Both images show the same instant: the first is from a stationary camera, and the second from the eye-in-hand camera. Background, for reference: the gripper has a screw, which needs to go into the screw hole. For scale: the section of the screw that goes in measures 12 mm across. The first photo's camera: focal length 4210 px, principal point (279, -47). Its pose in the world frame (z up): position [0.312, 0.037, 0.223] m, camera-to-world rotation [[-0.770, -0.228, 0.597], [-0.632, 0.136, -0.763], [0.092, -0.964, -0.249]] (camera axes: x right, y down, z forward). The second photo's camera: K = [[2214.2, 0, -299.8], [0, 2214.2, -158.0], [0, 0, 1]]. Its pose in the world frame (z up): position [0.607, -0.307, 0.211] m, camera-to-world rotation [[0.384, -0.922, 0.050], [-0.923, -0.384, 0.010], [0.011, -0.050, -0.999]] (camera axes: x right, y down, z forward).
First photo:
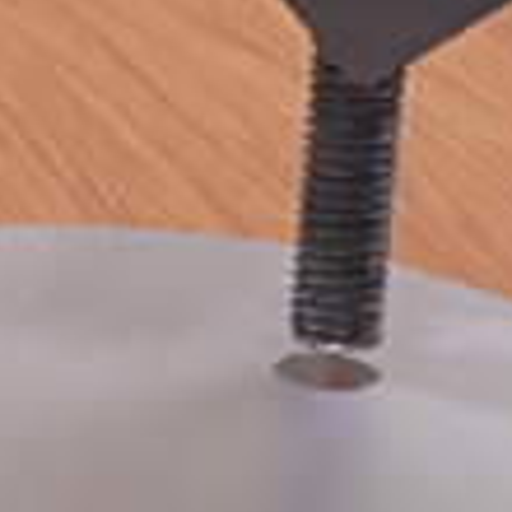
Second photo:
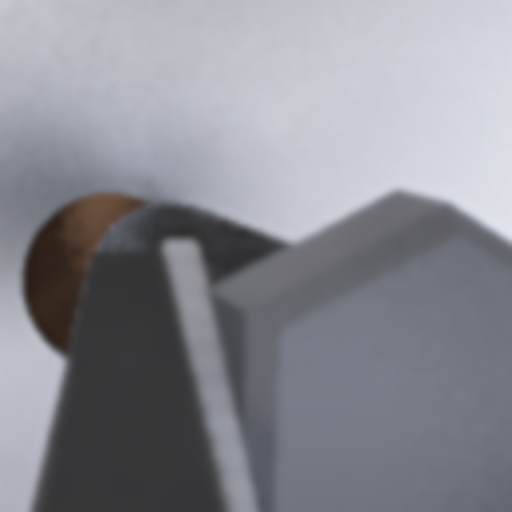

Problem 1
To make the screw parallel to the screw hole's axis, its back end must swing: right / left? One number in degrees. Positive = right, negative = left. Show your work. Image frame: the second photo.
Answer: Tip at (168, 283)
50 mm back along its center line: (408, 416)
If it were straight, that would be at (398, 437)
The difference has a component of 10.4 px right
At about 20.59 px/mm, that's 10.4 / 20.59 = 0.5 mm
Its back end leans asin(0.5 / 50) = 1° that way, so its tip points left
So: -1
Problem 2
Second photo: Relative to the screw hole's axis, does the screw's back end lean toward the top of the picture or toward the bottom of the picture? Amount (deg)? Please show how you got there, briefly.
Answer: Tip at (168, 283)
50 mm back along its center line: (408, 416)
If it were straight, that would be at (398, 437)
The difference has a component of 20.5 px toward the top of the picture
At about 20.91 px/mm, that's 20.5 / 20.91 = 1.0 mm
Its back end leans asin(1.0 / 50) = 1° that way, so its tip points toward the bottom of the picture
So: 1° up
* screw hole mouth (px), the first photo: (327, 371)
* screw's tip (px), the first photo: (335, 337)
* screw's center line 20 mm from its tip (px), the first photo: (348, 179)
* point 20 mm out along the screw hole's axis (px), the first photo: (343, 213)
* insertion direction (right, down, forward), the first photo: [-0.09, 0.96, 0.25]
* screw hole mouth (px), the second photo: (110, 282)
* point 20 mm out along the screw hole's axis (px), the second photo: (171, 329)
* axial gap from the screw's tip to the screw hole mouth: 3.1 mm
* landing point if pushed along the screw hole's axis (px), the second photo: (159, 277)
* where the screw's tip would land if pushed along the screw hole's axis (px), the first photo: (332, 362)
